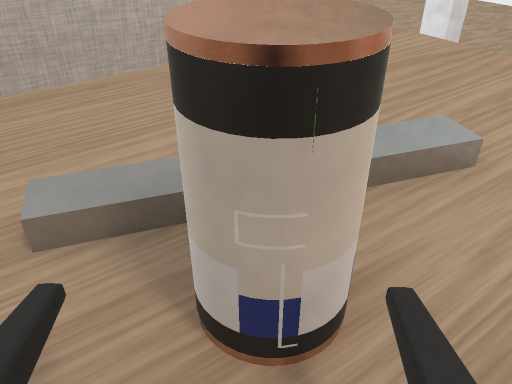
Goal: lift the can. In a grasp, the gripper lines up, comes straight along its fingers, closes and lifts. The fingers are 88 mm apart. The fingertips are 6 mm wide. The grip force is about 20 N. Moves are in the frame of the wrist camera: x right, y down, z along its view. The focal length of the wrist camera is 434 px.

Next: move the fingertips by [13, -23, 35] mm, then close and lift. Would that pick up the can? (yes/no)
yes

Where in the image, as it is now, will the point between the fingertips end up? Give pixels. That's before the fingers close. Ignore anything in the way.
[269, 204]

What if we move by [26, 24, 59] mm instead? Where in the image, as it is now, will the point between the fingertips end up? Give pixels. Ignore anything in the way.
[297, 316]

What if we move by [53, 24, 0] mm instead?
[417, 379]

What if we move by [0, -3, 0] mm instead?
[224, 282]
